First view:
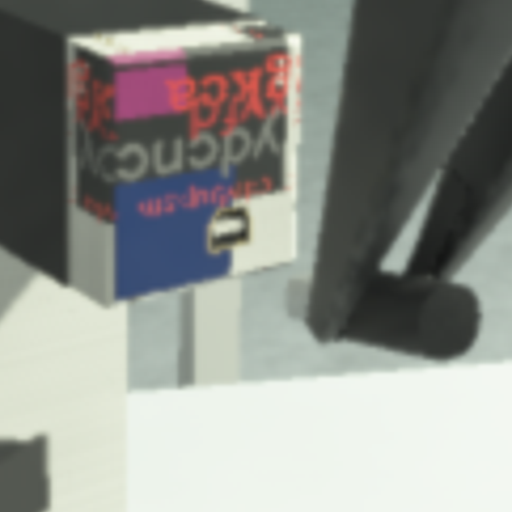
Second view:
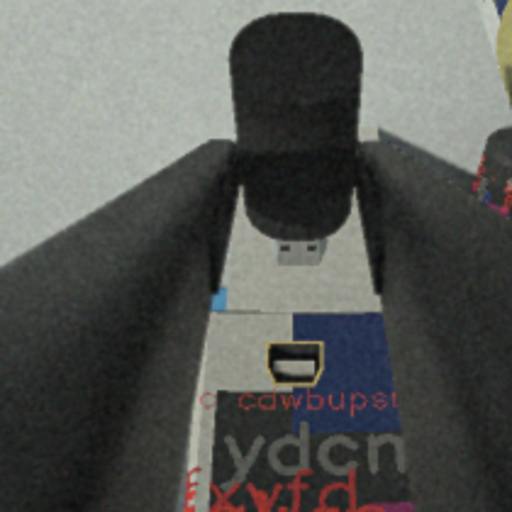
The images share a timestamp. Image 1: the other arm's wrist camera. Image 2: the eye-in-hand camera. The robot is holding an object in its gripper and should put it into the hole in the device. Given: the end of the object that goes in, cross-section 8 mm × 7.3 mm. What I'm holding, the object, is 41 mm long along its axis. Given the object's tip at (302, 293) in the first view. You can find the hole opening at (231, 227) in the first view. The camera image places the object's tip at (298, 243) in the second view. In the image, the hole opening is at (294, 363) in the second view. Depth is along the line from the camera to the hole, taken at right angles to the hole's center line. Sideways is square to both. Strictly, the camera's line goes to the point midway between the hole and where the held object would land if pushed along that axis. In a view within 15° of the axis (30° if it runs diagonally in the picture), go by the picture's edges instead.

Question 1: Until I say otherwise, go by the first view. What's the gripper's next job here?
Swing the object's tail end 10° toward the bottom of the picture and 6° to the far side, pivoting on its leading end. Move the object 4.7 mm toward the top of the picture and 2.5 mm to the near side. Then slide it straight in.
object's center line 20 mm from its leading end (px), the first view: (371, 306)
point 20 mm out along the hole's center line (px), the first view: (292, 258)
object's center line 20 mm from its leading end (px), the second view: (297, 167)
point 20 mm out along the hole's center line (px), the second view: (294, 291)
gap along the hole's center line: 24.3 mm
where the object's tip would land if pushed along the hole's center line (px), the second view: (297, 336)
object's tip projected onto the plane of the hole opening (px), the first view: (228, 253)
